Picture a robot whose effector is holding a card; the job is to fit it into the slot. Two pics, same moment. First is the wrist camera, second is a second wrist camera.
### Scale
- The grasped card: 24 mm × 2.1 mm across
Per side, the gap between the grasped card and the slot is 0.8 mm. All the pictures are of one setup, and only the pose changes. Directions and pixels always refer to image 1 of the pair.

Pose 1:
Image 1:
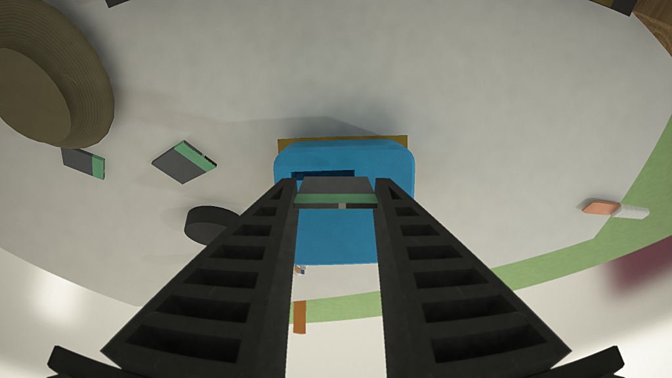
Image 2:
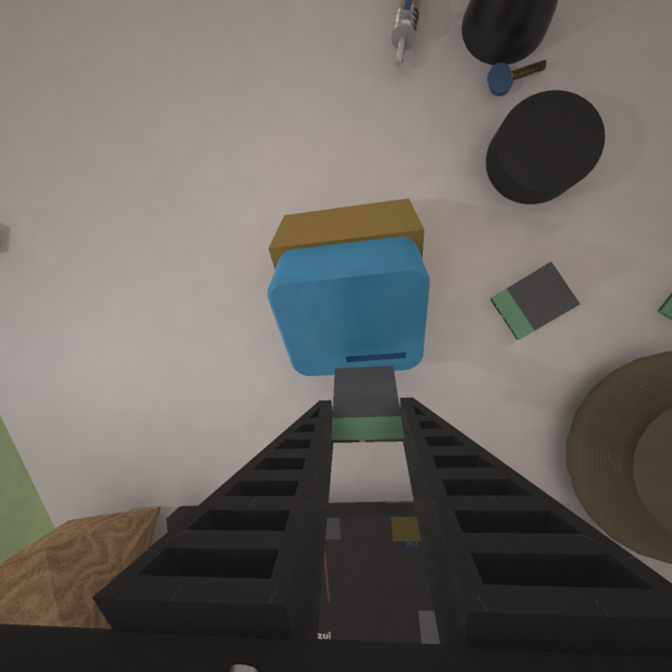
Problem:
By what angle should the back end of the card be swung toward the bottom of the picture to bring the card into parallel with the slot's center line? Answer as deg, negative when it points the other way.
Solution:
0
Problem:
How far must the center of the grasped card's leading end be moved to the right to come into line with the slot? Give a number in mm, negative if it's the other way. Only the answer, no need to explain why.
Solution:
-5
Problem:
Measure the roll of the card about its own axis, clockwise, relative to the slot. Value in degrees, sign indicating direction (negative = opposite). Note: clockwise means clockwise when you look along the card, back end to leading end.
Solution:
2
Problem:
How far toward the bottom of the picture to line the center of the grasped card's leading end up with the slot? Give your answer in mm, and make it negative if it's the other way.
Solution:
0
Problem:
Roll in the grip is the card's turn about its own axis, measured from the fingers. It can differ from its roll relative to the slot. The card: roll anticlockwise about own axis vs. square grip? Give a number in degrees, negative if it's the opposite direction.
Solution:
0
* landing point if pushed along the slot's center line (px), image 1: [335, 175]
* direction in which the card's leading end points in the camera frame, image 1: [0.00, -0.27, 0.96]

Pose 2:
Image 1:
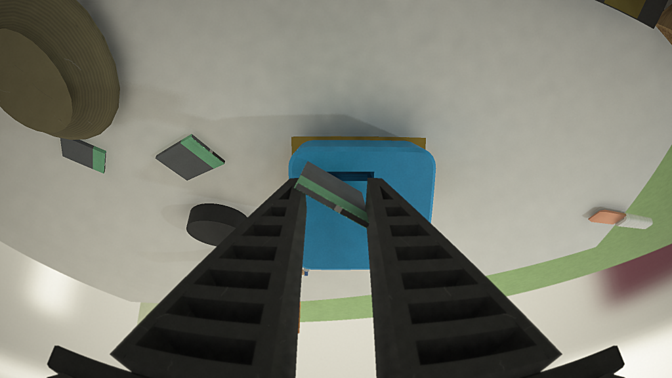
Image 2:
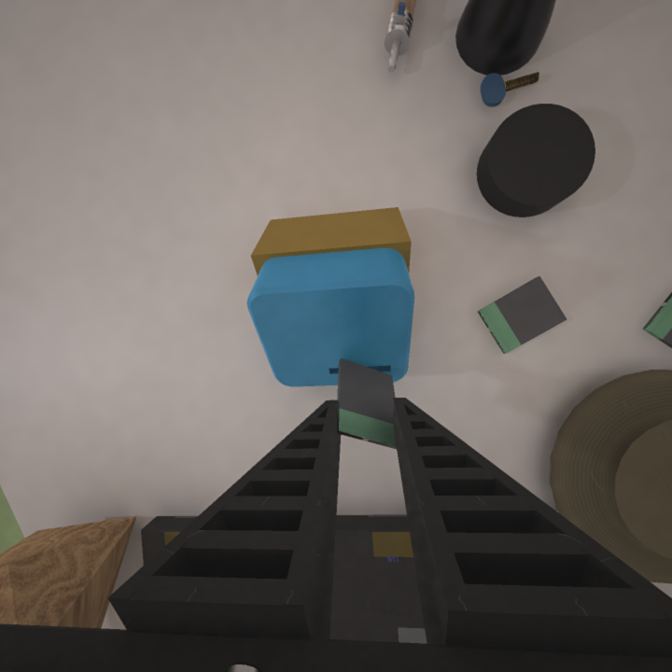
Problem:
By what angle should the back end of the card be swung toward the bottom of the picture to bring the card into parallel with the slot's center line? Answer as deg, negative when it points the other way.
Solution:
0
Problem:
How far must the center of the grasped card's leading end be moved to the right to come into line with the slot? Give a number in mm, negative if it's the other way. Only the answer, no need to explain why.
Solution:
3
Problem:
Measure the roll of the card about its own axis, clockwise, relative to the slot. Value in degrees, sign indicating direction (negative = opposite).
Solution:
31
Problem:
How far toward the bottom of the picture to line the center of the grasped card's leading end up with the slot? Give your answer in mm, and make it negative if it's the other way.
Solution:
-1
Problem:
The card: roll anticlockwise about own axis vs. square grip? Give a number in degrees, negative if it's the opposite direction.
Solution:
-31
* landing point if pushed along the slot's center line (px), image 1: [333, 178]
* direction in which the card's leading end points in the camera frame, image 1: [0.00, -0.27, 0.96]

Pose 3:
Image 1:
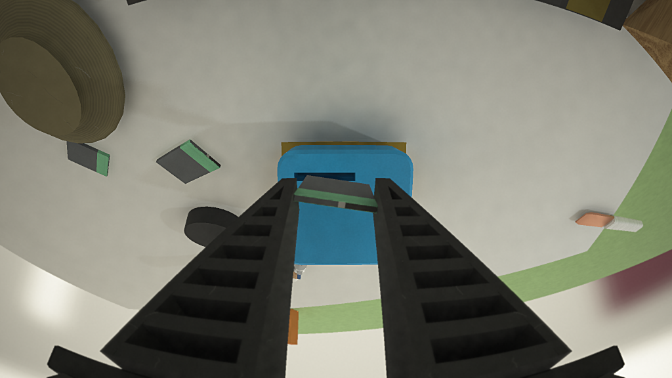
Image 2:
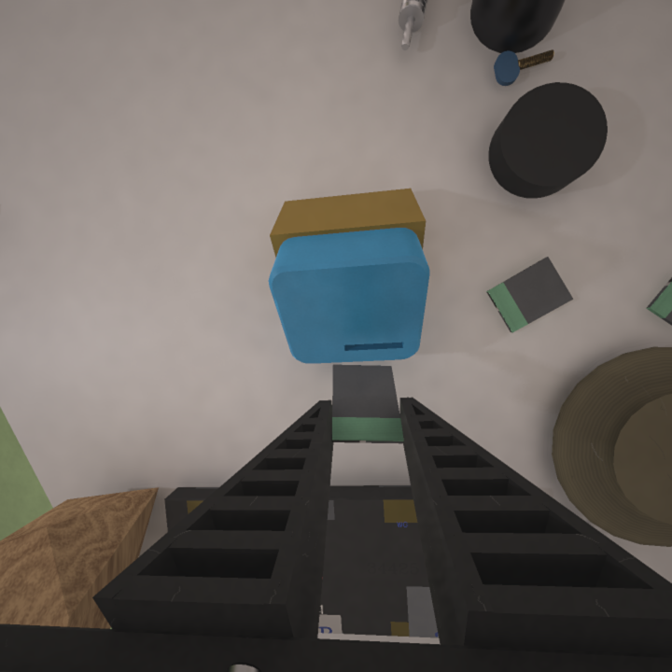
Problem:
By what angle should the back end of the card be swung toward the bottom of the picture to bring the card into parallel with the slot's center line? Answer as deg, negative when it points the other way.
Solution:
1
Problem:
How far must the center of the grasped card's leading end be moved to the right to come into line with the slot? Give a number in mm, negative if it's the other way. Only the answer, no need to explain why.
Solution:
-5
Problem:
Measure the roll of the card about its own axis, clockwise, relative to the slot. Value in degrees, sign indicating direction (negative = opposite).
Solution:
8
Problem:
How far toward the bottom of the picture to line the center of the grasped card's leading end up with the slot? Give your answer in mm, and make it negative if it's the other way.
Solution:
0
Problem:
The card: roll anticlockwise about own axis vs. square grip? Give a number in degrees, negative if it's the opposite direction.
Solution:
-8
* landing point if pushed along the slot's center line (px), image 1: [337, 176]
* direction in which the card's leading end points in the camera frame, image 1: [0.03, -0.21, 0.98]

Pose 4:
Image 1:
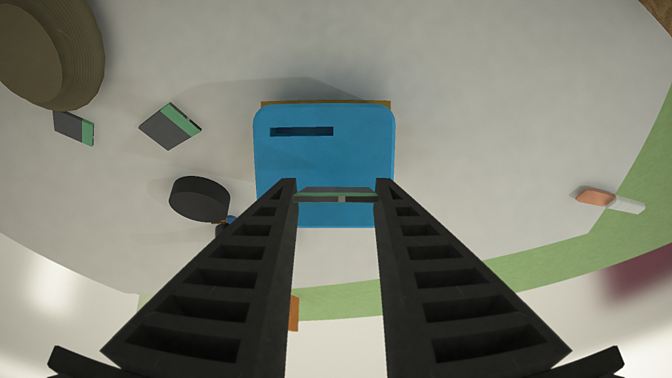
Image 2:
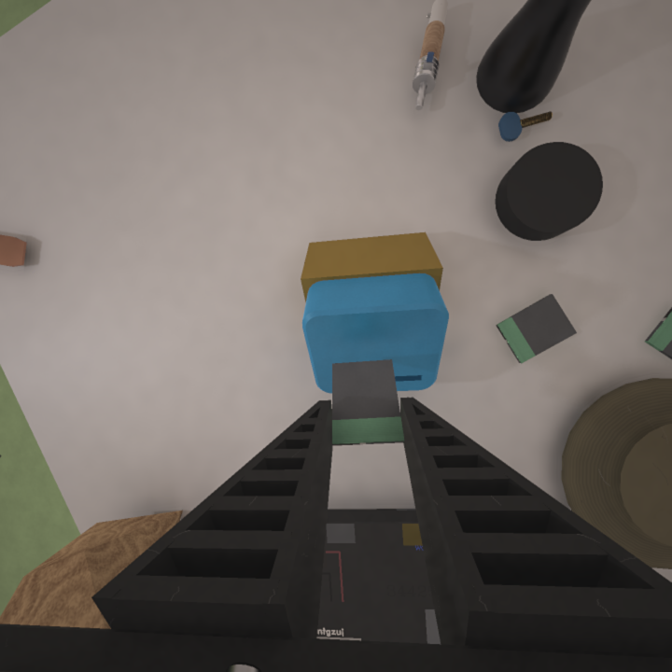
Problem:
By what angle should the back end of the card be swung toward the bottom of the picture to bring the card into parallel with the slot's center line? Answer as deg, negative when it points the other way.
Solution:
11
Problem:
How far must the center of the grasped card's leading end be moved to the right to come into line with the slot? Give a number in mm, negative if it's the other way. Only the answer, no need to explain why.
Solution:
-14
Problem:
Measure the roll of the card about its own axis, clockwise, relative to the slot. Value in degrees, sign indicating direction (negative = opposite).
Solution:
0
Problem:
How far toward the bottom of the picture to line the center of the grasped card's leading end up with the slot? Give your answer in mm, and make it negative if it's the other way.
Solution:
-22
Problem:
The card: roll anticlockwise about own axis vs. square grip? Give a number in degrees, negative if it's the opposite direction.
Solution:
0
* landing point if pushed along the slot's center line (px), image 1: [337, 183]
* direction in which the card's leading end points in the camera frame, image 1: [0.02, -0.08, 1.00]

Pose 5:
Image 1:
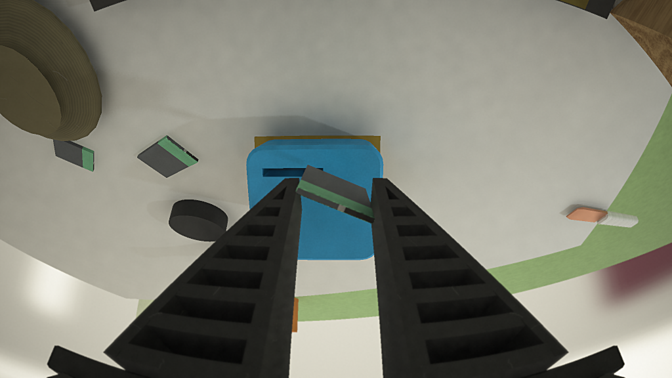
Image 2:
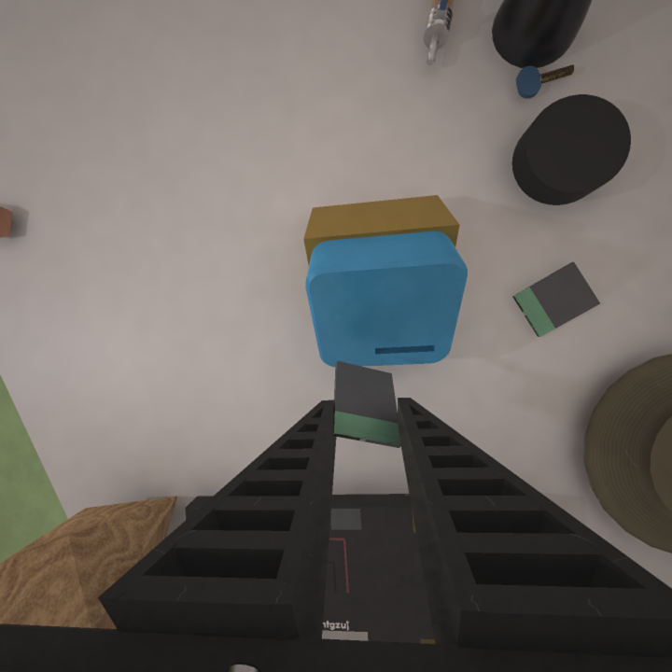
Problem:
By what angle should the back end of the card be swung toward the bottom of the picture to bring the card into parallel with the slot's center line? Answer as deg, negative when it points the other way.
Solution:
0
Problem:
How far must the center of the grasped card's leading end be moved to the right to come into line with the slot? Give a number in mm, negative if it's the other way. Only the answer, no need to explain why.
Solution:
-18
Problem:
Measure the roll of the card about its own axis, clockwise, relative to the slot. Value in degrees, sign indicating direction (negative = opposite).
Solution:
23
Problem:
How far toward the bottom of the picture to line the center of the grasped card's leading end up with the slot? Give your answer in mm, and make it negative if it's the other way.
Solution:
0
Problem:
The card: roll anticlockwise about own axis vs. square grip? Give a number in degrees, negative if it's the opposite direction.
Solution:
-23
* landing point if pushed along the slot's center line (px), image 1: [335, 173]
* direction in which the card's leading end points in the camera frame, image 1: [0.00, -0.27, 0.96]
